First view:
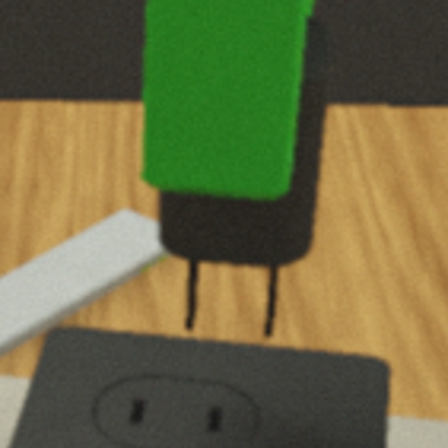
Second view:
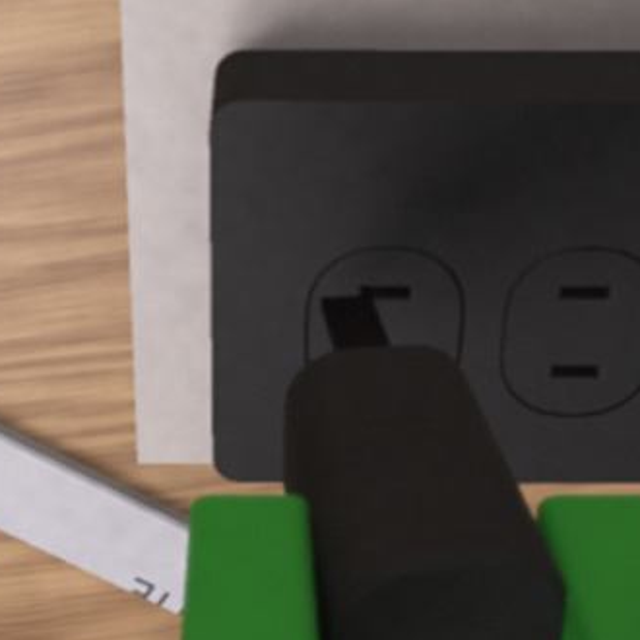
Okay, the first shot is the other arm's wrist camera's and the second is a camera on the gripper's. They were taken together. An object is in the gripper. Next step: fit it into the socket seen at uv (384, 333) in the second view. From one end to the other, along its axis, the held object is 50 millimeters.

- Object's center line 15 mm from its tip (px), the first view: (235, 247)
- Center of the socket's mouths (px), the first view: (176, 414)

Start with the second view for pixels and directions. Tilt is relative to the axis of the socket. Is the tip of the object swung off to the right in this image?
No.
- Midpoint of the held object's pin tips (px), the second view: (343, 343)
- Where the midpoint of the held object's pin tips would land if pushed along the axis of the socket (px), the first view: (224, 395)

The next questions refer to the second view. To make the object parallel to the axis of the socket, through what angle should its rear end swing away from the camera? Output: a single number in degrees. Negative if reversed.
-1
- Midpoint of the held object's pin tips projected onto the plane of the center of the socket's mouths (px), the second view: (336, 287)
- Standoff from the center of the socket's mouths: 14.0 mm
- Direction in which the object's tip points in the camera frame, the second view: [-0.11, -0.35, 0.93]
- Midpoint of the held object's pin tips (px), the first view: (230, 324)
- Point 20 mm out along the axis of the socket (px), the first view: (182, 310)
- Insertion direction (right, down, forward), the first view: [0.00, 0.77, 0.63]

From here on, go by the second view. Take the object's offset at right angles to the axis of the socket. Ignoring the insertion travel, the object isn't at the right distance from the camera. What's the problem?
It's too close to the camera.

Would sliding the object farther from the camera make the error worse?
No
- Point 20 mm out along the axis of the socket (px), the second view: (401, 422)

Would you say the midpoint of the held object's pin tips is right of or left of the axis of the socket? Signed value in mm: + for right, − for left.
-5.5

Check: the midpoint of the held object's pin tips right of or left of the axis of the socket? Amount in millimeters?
Left, 5.5 mm
